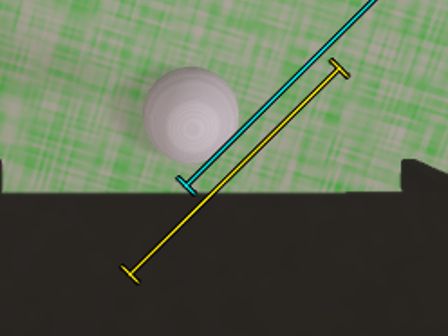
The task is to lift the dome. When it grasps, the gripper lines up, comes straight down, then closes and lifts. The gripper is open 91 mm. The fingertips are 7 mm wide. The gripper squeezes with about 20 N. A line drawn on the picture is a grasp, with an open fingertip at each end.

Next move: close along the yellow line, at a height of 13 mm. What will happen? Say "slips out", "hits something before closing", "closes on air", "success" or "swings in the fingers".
closes on air
